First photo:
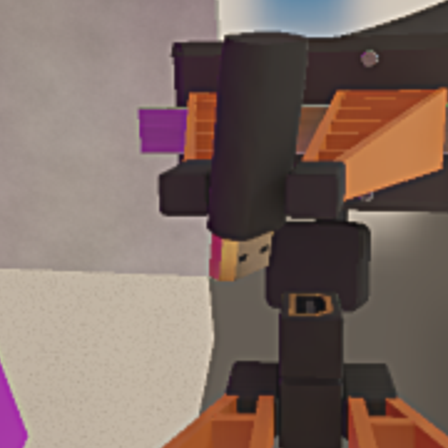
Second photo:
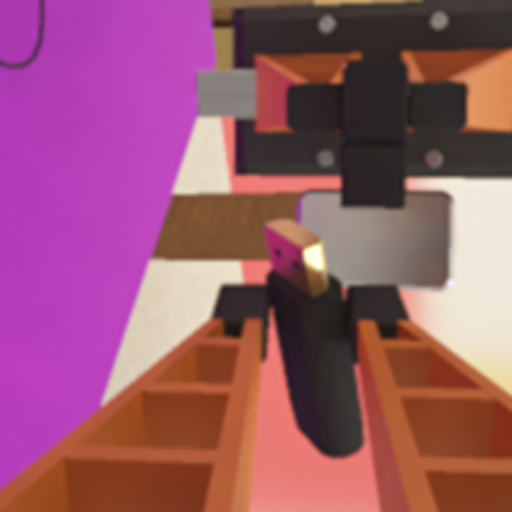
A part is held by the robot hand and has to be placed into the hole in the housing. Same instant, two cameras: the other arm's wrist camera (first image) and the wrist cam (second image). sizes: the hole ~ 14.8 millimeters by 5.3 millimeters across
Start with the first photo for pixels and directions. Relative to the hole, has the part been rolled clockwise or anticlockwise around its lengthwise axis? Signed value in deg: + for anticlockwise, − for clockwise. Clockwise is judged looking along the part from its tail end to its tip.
-36

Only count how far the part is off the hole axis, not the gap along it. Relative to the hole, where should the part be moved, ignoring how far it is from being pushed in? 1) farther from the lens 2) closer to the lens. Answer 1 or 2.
2

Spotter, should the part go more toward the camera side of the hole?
Yes

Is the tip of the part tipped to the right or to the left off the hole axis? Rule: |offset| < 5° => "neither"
left

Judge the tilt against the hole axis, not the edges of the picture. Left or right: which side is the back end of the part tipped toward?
Right

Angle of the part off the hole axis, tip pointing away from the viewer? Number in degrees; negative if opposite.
16

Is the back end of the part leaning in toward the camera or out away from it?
toward
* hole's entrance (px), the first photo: (310, 303)
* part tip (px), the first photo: (242, 269)
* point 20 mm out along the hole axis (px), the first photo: (311, 188)
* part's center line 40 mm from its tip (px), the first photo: (265, 50)
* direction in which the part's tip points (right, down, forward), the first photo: [-0.09, 0.88, 0.47]
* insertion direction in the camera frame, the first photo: [0.02, 0.98, 0.20]
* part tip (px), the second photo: (294, 231)
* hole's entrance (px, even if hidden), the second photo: (373, 201)
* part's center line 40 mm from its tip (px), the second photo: (327, 422)
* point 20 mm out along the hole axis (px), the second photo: (370, 311)
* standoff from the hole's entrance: 4.2 mm
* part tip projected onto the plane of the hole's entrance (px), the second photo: (294, 207)
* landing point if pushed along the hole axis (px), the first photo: (242, 291)
